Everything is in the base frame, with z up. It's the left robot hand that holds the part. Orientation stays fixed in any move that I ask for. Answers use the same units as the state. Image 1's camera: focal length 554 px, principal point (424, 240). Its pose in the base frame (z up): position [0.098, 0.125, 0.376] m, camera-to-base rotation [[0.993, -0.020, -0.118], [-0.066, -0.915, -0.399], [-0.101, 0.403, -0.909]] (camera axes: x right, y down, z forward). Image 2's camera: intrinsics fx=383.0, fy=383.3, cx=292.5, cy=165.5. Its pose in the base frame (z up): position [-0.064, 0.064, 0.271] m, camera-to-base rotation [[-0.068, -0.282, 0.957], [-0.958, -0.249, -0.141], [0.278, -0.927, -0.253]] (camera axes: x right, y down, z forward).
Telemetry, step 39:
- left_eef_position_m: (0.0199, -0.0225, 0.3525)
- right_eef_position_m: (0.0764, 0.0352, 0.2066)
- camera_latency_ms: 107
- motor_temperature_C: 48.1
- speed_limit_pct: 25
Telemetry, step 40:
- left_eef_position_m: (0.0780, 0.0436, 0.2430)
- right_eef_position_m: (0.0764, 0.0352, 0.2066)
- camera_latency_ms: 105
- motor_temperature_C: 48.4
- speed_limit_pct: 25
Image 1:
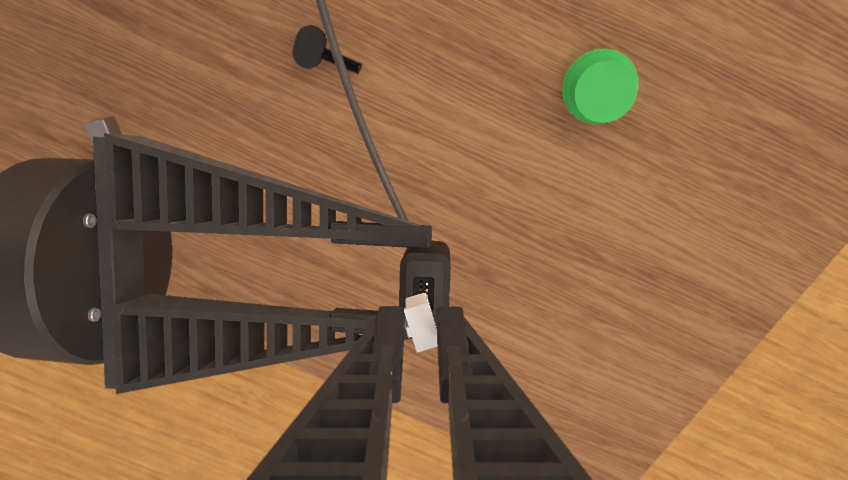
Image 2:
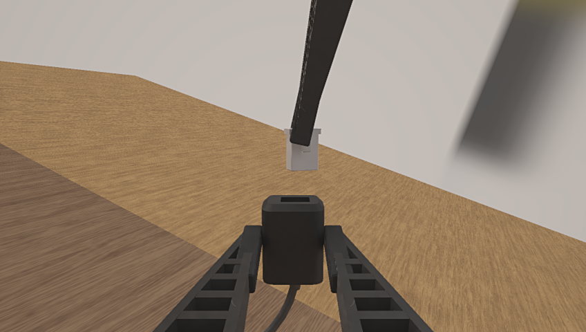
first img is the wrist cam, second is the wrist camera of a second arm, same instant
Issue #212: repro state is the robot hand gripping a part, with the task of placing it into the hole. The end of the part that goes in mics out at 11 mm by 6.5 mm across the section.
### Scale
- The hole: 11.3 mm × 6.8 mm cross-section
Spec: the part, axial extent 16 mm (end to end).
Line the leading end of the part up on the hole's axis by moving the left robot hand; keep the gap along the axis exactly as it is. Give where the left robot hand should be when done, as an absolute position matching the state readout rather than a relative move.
(0.0785, 0.0462, 0.2422)
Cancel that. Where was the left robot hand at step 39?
(0.0199, -0.0225, 0.3525)
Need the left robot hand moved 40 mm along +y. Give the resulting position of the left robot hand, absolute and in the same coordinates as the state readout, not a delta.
(0.0780, 0.0836, 0.2430)
